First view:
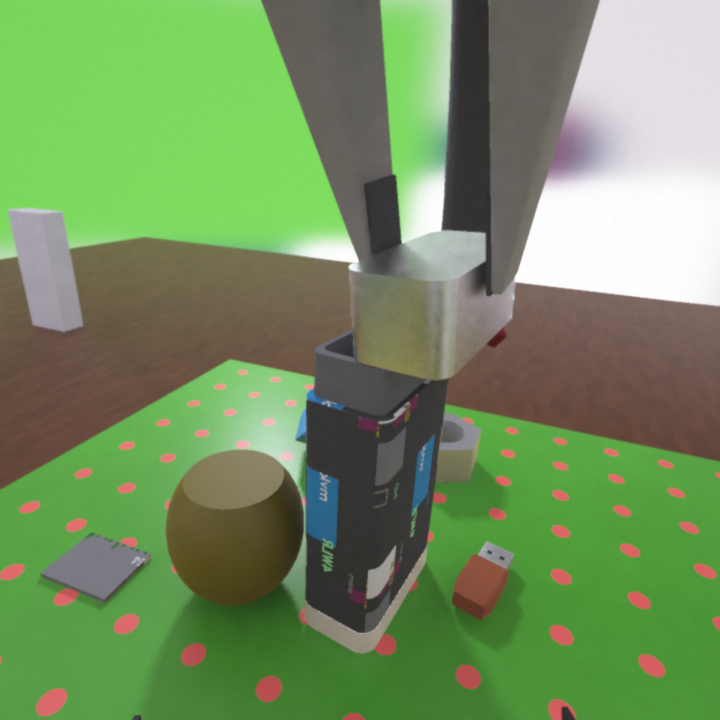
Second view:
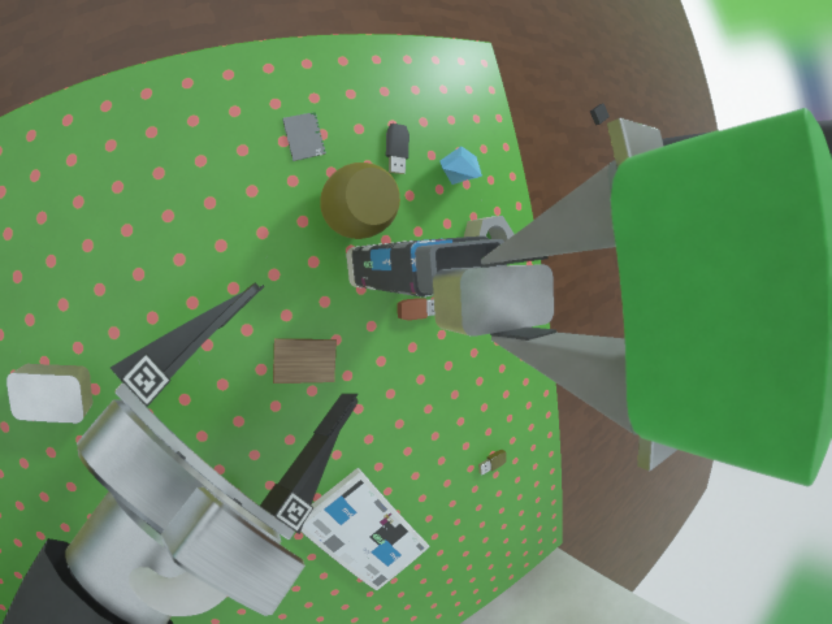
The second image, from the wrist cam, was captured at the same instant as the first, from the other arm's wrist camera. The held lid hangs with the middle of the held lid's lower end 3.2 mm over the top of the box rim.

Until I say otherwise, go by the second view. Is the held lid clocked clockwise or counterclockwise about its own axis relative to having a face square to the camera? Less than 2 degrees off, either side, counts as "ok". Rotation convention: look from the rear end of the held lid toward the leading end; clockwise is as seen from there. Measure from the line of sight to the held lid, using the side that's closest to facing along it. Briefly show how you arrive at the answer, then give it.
Across its leading end, its midline runs from (479, 267) to (482, 324)
Square to the camera, that would run from (483, 267) to (478, 324)
So it's rolled about 9° counterclockwise
Answer: Counterclockwise
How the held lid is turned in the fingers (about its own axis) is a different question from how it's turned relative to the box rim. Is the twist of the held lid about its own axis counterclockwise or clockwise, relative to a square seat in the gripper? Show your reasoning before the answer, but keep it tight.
Across its leading end, its midline runs from (479, 267) to (482, 324)
Square in the fingers, that would run from (477, 267) to (483, 323)
So it's rolled about 4° clockwise
Answer: Clockwise
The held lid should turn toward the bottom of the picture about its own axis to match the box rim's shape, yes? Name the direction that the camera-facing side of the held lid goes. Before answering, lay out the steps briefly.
Across its leading end, its midline runs from (479, 267) to (482, 324)
Matched to the box rim, that would run from (477, 267) to (483, 323)
So it's rolled about 4° toward the top of the picture
Answer: Yes
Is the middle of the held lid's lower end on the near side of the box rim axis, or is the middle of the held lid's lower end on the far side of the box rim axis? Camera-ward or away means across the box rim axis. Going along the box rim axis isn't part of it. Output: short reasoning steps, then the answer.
The second view: leading end at (480, 295), box rim at (471, 265)
The first view: leading end at (438, 335), box rim at (387, 336)
Let g be the gap along the axis, d the offset away from the second view's camera, and s the offset downward in the second view
s ≈ 15.1 mm
In the second view it looks 5.0 mm out along the axis: 0.63 g + 0.77 d - 0.05 s = 5.0
In the first view it looks 1.3 mm out along the axis: 0.94 g + 0.26 d - 0.2 s = 1.3
Solving: g = 3.3 mm, d = 4.8 mm
Answer: Far side
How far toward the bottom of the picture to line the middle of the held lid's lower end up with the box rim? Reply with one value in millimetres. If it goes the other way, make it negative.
-15.1
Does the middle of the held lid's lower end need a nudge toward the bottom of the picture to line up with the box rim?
No
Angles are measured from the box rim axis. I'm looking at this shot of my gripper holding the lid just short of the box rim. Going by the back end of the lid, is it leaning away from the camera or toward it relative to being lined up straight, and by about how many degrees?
Toward the camera, 6°
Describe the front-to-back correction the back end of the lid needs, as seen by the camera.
Leaning away from the camera
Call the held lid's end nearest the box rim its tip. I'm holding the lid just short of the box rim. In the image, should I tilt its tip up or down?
Up
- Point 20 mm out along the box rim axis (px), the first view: (392, 271)
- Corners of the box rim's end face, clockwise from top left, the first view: (309, 350), (388, 311), (451, 323), (385, 371)
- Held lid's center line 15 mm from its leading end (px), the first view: (440, 285)
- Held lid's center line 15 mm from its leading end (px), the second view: (498, 297)
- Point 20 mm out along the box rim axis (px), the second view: (498, 266)
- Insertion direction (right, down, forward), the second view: [-0.51, -0.12, 0.85]
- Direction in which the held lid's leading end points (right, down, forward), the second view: [-0.43, -0.08, 0.90]
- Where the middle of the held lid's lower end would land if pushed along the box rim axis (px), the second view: (476, 295)
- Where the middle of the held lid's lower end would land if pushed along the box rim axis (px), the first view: (437, 345)
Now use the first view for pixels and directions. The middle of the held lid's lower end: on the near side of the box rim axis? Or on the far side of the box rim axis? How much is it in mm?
4.3 mm to the near side
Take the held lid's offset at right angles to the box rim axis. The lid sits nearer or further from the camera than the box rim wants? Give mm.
Nearer, 4.3 mm.
